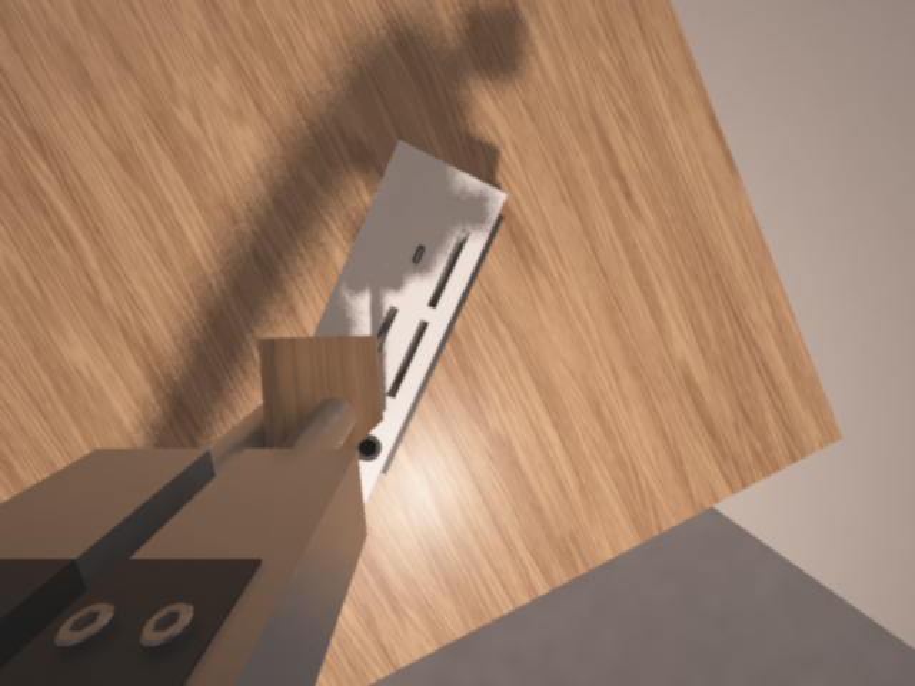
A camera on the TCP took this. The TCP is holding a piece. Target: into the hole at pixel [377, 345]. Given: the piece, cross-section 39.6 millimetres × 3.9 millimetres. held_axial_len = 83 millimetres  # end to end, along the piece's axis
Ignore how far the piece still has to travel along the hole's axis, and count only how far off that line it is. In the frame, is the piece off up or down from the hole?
down

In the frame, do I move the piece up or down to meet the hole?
up

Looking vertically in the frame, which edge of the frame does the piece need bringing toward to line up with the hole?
The top edge

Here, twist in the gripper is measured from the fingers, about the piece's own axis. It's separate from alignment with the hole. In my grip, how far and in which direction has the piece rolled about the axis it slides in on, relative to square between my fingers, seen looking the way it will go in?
4° counterclockwise

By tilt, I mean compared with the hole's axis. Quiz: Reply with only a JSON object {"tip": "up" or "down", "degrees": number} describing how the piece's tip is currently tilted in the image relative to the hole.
{"tip": "down", "degrees": 2}

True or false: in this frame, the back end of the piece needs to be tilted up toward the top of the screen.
False

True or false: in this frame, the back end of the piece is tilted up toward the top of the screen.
True

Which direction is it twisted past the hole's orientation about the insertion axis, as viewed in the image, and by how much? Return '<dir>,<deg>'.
counterclockwise,29

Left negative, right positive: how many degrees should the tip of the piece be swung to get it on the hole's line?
-5°

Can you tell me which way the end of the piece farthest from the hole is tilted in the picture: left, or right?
Left
